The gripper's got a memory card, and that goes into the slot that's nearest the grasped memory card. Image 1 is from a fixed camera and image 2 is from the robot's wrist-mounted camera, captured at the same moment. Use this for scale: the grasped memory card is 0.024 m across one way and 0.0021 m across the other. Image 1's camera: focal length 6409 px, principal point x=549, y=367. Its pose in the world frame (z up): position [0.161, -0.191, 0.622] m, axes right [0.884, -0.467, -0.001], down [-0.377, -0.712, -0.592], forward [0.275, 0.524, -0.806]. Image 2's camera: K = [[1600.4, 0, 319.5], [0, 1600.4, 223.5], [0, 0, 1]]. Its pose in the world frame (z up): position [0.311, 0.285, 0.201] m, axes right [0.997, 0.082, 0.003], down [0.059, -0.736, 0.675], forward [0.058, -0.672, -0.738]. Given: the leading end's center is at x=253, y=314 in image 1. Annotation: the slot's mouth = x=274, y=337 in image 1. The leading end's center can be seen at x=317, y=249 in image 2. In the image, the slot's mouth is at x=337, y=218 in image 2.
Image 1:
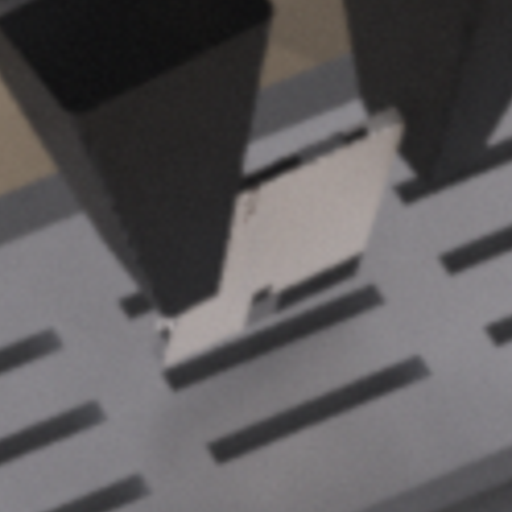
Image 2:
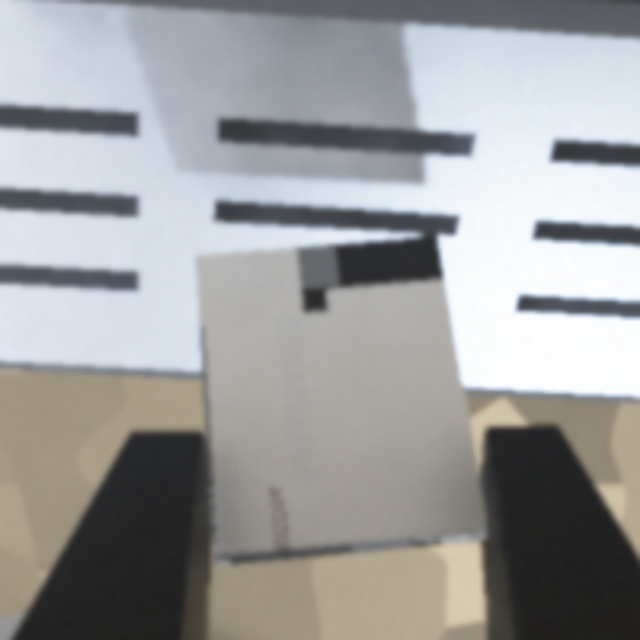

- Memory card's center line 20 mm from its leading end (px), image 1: x=282, y=218
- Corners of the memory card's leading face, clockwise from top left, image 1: x=150, y=352, x=344, y=261, x=355, y=277, x=161, y=368
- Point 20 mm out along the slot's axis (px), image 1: x=267, y=221
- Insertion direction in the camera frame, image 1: [0.00, 0.59, 0.81]
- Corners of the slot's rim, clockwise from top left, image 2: x=214, y=199, x=461, y=214, x=457, y=236, x=213, y=222
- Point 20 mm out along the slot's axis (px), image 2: x=339, y=364
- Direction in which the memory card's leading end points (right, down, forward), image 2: [-0.10, -0.81, 0.58]
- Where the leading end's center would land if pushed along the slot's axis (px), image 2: x=316, y=215
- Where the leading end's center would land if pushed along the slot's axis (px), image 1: x=255, y=343
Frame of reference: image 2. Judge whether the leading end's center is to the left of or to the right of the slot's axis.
Left
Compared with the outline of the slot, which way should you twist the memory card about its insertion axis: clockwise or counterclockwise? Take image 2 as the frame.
Twist it clockwise.
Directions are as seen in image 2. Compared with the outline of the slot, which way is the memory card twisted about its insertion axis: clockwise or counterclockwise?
It's twisted counterclockwise.
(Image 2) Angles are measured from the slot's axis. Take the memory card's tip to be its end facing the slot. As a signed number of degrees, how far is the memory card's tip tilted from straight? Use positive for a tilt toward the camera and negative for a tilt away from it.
+11.8°
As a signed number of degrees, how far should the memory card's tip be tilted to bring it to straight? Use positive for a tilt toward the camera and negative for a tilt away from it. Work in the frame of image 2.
-11.8°
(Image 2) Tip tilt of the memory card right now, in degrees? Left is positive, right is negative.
+5.2°
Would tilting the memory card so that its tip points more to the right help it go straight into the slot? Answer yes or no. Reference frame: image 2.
yes
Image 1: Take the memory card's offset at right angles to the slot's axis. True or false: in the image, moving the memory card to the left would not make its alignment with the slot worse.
False
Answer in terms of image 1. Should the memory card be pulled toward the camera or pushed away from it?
pushed
